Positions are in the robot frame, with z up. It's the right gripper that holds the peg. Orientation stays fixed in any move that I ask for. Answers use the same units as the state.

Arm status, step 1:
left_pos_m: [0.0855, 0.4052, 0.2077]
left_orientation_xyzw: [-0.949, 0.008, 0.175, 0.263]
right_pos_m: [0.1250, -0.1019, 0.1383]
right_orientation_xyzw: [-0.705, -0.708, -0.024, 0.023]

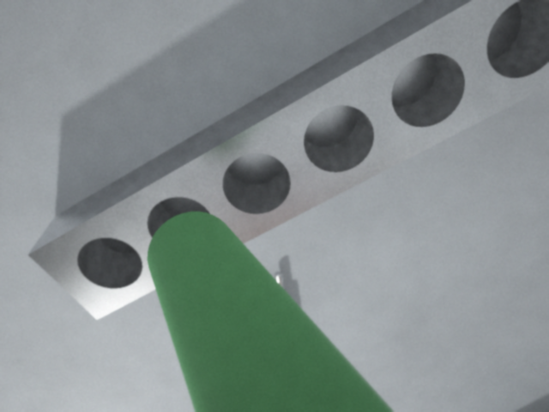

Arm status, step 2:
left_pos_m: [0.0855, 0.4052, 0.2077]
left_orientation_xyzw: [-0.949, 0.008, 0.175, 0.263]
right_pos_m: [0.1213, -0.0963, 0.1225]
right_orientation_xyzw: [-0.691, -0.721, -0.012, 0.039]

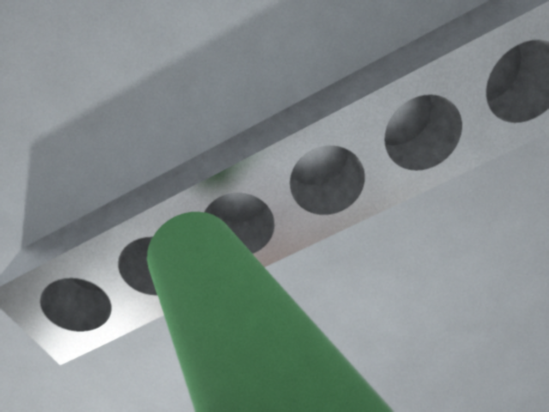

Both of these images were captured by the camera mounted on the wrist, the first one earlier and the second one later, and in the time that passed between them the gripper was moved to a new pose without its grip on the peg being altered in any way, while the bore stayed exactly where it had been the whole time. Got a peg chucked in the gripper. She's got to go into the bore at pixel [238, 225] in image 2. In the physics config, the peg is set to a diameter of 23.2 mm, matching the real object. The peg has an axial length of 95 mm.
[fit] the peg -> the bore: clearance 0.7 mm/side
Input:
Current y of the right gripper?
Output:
-0.0963 m
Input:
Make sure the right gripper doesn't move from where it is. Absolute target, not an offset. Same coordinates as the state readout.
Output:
[0.1213, -0.0963, 0.1225]
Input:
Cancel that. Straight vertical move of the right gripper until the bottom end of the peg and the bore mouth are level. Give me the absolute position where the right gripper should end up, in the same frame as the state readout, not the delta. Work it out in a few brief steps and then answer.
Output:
Now at [0.1213, -0.0963, 0.1225]
Move by [0.0000, 0.0000, -0.0307]
x: 0.1213 + 0.0000 = 0.1213
y: -0.0963 + 0.0000 = -0.0963
z: 0.1225 - 0.0307 = 0.0918
So: [0.1213, -0.0963, 0.0918]
